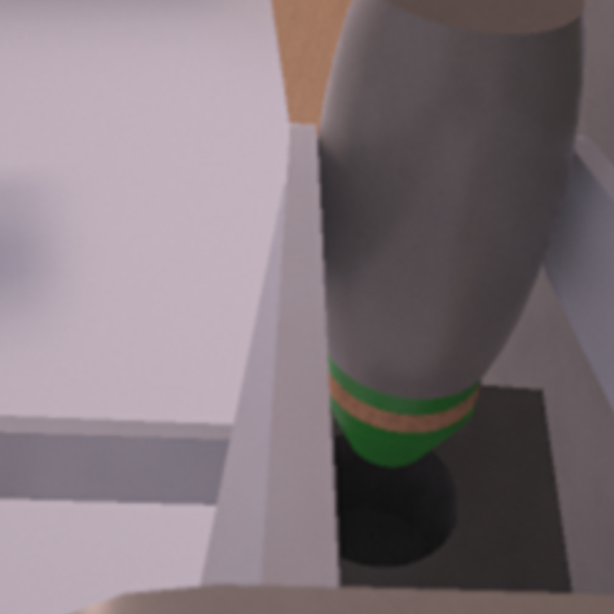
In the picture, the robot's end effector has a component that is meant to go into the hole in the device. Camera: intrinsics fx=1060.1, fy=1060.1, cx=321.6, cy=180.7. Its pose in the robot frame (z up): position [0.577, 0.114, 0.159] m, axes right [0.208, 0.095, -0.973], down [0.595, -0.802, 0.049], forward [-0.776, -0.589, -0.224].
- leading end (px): (387, 435)
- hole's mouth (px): (377, 494)
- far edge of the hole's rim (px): (386, 430)
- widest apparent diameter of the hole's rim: 166 px
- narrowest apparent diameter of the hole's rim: 136 px
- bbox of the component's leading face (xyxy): [348, 405, 426, 466]
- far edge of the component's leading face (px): (391, 406)
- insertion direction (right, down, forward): [-0.06, 0.80, 0.60]
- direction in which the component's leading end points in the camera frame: [-0.10, 0.82, 0.56]
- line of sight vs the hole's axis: 37.2°
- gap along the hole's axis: 6.0 mm
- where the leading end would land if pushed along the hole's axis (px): (384, 457)
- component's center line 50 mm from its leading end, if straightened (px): (418, 214)
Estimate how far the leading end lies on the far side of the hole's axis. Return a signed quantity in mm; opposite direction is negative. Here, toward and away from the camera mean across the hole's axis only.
+8.3
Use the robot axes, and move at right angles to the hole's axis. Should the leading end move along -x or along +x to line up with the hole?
+x
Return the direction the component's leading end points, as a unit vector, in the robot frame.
[0.03, -1.00, 0.01]
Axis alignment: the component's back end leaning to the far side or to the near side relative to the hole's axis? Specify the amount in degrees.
far side, 2.8°
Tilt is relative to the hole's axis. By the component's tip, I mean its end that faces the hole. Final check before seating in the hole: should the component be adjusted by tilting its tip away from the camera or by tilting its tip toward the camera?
It should be adjusted by tilting its tip 2.8° away from the camera.
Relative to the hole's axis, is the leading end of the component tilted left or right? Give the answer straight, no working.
left
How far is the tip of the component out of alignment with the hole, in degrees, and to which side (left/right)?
2.0 degrees, left
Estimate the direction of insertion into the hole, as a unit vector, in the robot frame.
[0.00, -1.00, -0.04]
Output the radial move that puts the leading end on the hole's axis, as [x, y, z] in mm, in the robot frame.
[7.6, -0.1, 3.3]
